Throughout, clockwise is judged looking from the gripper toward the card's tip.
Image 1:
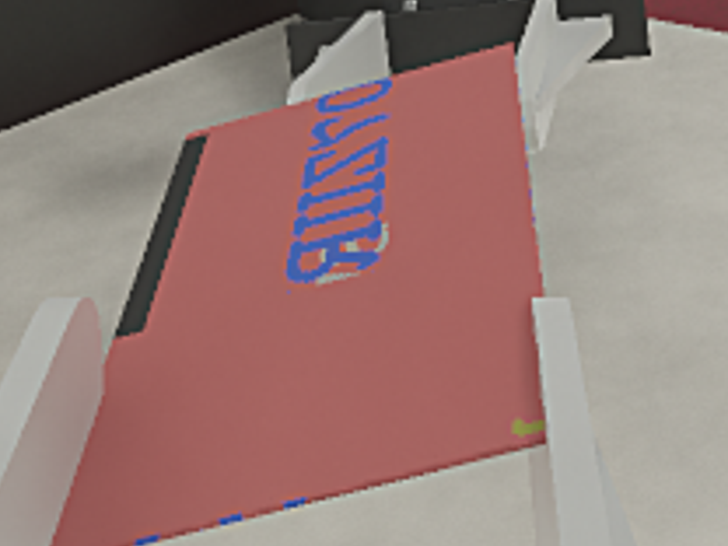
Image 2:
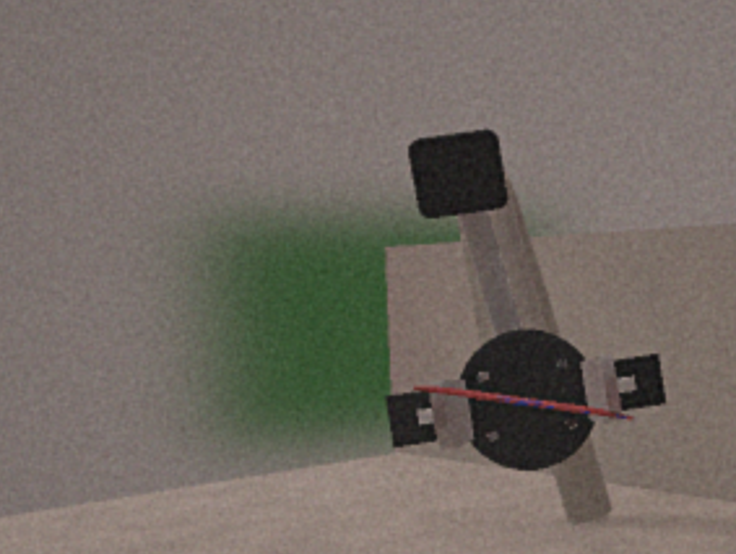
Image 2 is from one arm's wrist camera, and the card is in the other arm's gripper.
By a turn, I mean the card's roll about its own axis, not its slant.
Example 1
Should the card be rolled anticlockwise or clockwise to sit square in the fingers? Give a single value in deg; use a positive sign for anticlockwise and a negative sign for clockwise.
-17

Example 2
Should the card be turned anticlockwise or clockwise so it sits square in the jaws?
Clockwise
